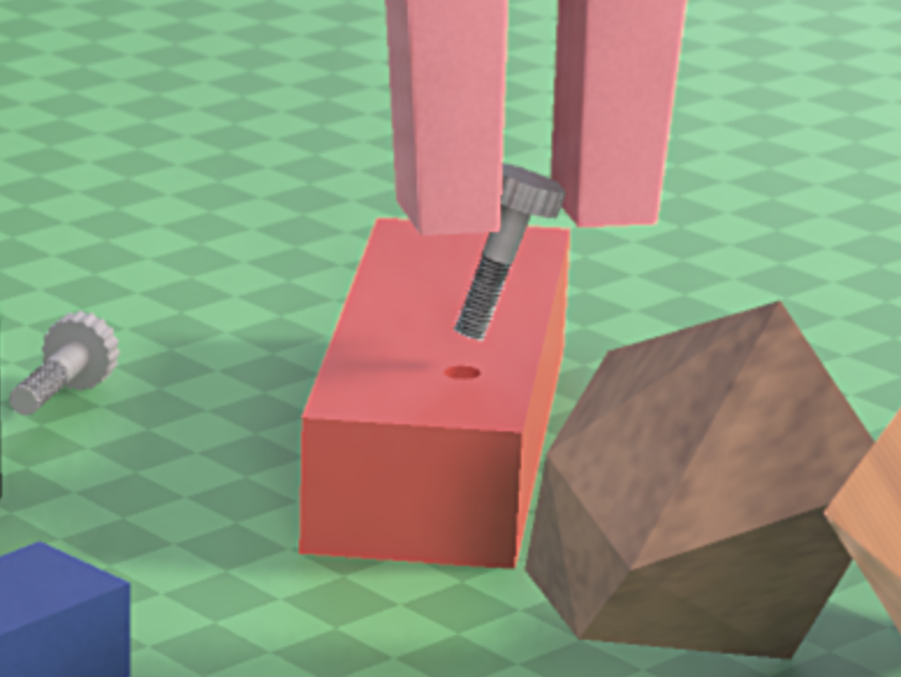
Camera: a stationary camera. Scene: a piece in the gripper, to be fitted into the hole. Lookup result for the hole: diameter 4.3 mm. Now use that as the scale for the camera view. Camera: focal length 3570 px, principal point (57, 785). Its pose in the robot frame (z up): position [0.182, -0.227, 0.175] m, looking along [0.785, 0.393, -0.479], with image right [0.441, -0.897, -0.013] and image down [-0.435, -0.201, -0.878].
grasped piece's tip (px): (468, 334)
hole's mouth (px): (462, 372)
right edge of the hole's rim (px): (480, 373)
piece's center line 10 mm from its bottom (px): (498, 254)
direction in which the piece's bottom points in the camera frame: [-0.31, 0.88, 0.37]
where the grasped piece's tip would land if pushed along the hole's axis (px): (466, 365)
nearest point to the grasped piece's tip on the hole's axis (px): (463, 341)
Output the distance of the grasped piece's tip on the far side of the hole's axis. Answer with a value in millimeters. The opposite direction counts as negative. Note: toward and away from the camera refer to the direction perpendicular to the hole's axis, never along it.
2.2
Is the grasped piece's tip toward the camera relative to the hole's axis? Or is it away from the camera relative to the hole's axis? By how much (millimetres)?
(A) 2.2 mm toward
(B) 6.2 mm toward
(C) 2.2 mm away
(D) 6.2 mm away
C
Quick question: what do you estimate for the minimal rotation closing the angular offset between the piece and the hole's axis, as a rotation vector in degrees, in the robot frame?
[-14, -13, 0]
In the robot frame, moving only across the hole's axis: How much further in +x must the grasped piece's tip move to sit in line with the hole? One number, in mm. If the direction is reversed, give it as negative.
-2.3
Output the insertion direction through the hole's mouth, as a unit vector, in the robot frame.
[0.00, 0.00, -1.00]
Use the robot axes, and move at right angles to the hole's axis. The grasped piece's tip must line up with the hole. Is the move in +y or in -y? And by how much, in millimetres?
-y, 0.3 mm
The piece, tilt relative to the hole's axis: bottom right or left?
left
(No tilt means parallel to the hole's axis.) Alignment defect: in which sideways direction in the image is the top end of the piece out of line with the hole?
Right
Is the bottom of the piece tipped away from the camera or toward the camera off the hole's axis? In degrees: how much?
toward, 8°
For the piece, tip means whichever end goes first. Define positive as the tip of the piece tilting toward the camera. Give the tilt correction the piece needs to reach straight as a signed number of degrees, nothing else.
-8
